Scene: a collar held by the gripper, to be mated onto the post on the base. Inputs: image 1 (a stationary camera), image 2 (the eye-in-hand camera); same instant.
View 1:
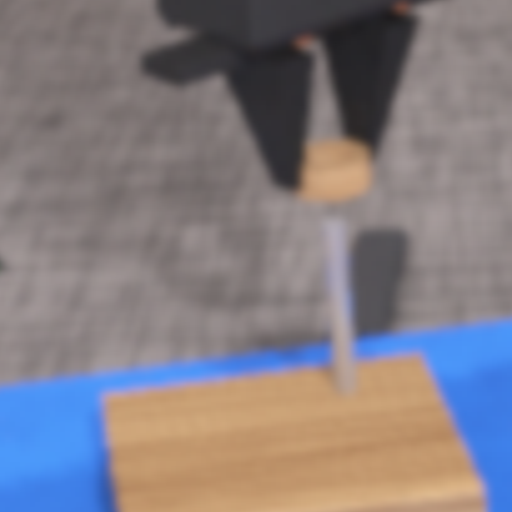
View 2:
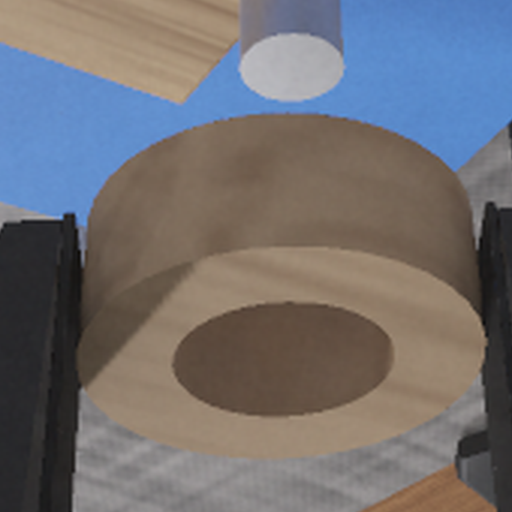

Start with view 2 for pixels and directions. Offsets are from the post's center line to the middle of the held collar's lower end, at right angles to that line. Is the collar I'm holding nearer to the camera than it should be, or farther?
It's farther than it should be.
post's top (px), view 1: (333, 222)
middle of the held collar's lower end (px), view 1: (330, 186)
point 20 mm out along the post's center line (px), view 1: (328, 156)
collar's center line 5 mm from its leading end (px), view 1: (329, 169)
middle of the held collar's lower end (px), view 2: (283, 228)
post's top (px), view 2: (292, 68)
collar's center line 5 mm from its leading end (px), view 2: (284, 300)
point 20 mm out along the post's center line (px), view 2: (300, 341)
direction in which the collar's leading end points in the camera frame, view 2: [-0.11, -0.74, 0.66]
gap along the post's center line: 12 mm
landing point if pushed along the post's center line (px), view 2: (279, 79)
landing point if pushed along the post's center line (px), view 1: (333, 224)
